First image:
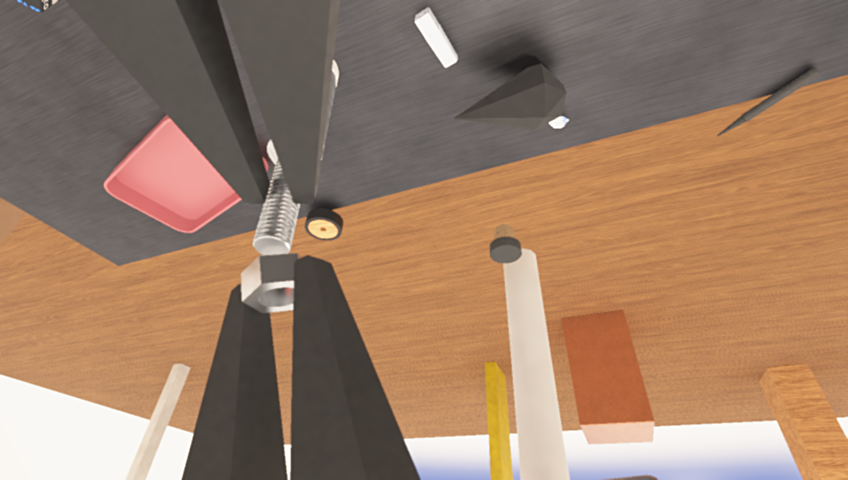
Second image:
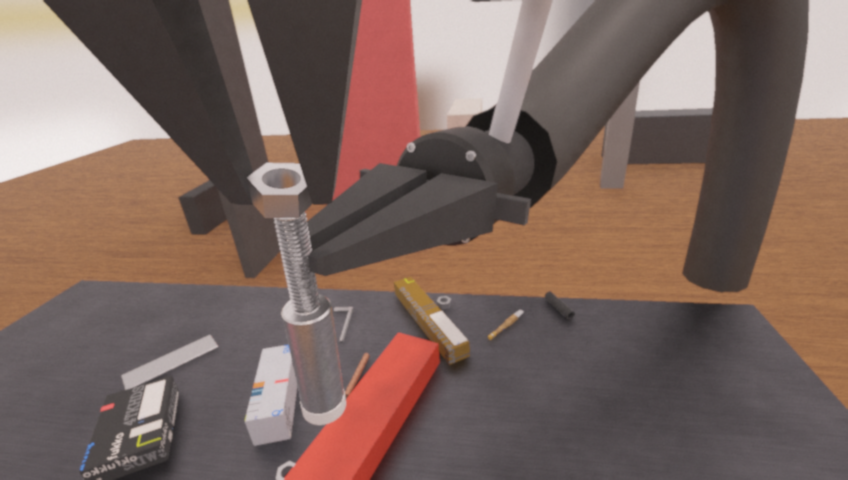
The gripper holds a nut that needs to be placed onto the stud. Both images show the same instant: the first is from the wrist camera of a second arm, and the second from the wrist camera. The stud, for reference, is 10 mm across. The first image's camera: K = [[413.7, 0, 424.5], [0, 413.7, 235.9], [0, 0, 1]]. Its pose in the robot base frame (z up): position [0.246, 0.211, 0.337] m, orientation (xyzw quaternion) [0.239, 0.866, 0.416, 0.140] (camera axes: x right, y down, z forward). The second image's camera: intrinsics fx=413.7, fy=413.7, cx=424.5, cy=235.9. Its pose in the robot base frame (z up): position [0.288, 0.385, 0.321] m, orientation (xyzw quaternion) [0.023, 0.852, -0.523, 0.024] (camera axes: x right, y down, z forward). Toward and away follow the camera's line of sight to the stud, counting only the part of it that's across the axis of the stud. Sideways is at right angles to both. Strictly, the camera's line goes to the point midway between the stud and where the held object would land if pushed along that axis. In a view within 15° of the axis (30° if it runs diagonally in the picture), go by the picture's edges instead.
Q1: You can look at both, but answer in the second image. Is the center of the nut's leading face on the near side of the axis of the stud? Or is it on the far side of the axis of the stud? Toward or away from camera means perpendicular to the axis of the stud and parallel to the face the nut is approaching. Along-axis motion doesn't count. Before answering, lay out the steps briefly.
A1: The second image: leading end at [283, 201], stud at [289, 212]
The first image: leading end at [278, 269], stud at [271, 247]
Let g be the gap along the axis, d the offset away from the second image's camera, and s the offset to the right in the second image
s ≈ -1.1 mm
In the second image it looks 3.3 mm out along the axis: 0.91 g + 0.41 d = 3.3
In the first image it looks 3.1 mm across the axis (right is positive): -0.97 d + 0.25 s = 3.1
Solving: g = 5.2 mm, d = -3.5 mm
Answer: Near side
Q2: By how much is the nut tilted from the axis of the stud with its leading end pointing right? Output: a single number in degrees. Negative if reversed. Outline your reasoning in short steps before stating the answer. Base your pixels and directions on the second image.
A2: Leading end at [283, 201]
10 mm back along its center line: [281, 173]
If it were straight, that would be at [277, 170]
The difference has a component of 2.9 px right
At about 3.65 px/mm, that's 2.9 / 3.65 = 0.8 mm
Its tail end leans asin(0.8 / 10) = 5° that way, so its leading end points left
Answer: -5
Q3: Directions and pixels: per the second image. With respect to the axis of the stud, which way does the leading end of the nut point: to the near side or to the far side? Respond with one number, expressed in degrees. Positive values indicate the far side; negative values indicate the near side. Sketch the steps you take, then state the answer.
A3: Leading end at [283, 201]
10 mm back along its center line: [281, 173]
If it were straight, that would be at [277, 170]
The difference has a component of 2.7 px to the near side
At about 1.14 px/mm, that's 2.7 / 1.14 = 2.4 mm
Its tail end leans asin(2.4 / 10) = 14° that way, so its leading end points to the far side
Answer: 14
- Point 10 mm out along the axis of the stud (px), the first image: [263, 278]
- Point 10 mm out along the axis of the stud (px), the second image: [284, 182]
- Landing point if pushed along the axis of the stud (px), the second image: [286, 217]
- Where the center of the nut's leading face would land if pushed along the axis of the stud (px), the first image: [281, 254]
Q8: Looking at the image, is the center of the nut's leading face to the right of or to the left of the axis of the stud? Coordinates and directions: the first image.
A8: Right
